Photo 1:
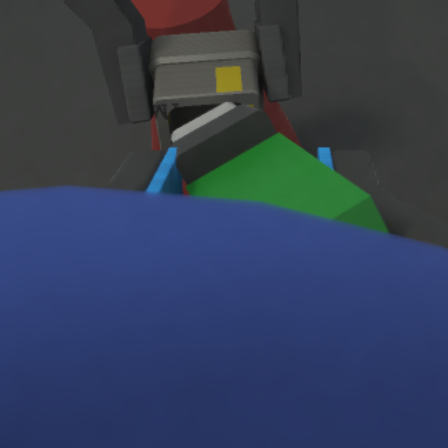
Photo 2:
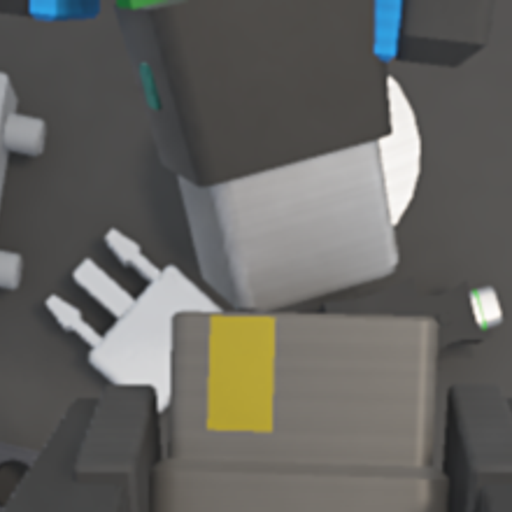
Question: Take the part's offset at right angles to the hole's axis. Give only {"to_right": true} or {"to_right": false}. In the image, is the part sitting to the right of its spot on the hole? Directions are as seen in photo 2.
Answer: {"to_right": false}
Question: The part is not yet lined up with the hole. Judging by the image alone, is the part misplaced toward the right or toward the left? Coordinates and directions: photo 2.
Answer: Toward the left
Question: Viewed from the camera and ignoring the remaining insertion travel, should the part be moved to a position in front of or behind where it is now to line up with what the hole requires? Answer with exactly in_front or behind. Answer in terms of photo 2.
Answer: behind
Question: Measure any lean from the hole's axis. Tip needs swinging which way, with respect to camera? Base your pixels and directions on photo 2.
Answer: Toward the camera.
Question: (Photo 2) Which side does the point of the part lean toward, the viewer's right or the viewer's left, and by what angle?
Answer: The viewer's right, 13°
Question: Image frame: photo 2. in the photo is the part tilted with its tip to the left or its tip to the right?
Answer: right
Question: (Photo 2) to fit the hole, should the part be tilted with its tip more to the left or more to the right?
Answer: left
